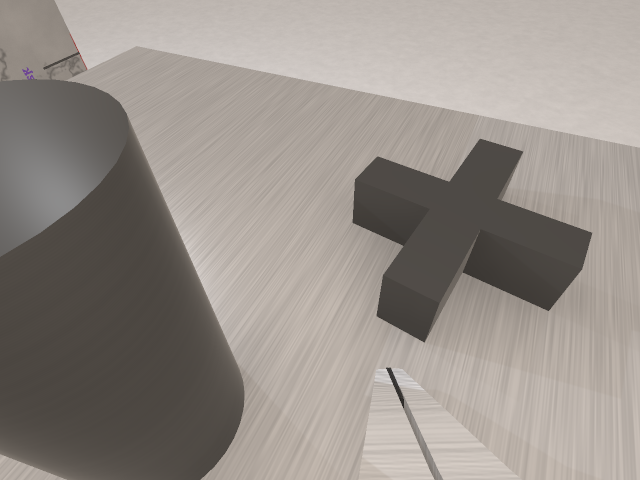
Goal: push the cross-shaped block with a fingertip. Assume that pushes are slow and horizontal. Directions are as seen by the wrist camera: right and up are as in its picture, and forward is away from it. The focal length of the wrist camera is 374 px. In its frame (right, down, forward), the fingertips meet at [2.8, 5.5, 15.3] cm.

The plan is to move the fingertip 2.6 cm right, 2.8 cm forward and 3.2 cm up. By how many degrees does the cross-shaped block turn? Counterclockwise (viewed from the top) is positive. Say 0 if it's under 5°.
0

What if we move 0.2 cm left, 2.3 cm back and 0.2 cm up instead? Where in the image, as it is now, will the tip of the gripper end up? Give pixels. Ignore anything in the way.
[394, 394]

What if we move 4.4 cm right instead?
[496, 374]

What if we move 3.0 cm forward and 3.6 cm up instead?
[377, 279]
